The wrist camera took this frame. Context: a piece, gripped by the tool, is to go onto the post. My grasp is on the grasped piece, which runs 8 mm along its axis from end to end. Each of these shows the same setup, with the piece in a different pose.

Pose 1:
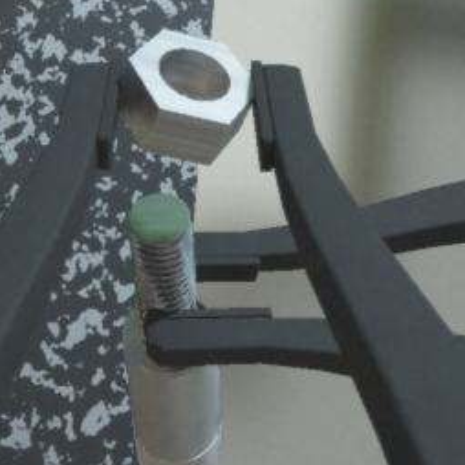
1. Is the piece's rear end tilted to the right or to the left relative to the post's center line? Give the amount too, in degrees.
19.3° right

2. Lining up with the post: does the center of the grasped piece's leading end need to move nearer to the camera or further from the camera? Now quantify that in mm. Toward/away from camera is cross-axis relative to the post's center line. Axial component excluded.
1 mm nearer

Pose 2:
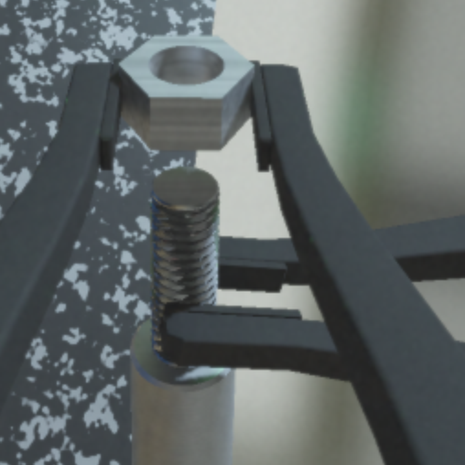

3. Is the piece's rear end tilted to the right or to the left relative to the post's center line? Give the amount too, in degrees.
0.1° right

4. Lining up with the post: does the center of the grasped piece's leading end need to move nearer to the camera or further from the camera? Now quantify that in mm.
4 mm nearer

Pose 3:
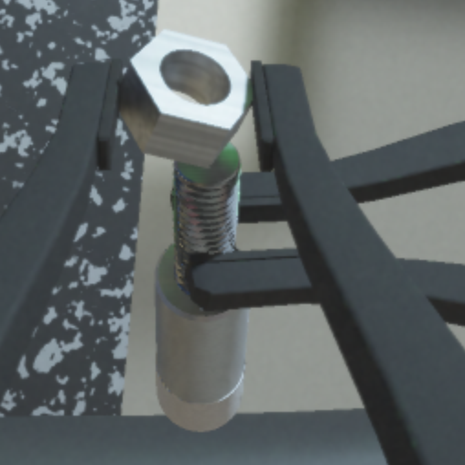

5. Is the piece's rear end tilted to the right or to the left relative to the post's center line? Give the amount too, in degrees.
18.5° right

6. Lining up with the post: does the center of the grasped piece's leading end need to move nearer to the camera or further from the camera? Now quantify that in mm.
2 mm nearer

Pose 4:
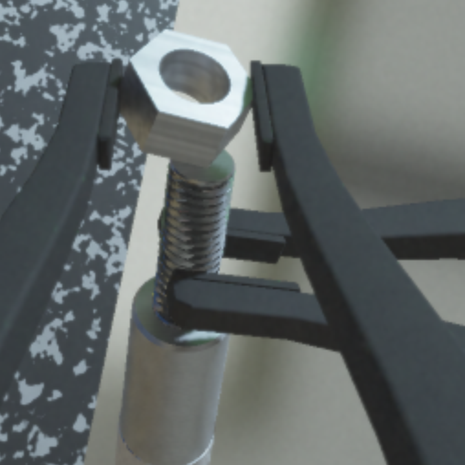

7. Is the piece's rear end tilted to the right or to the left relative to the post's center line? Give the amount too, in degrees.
12.6° right

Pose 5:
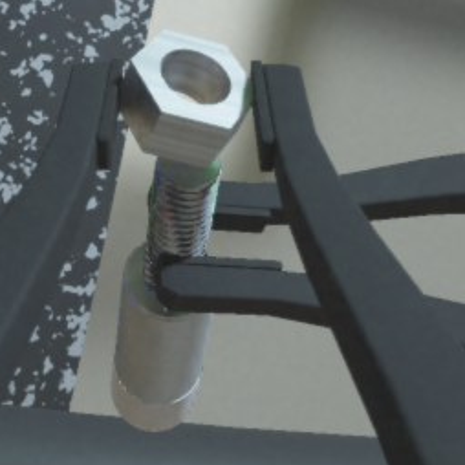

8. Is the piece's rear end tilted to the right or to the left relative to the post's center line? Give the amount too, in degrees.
13.5° right

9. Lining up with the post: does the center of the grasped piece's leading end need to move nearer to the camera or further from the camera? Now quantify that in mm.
0 mm
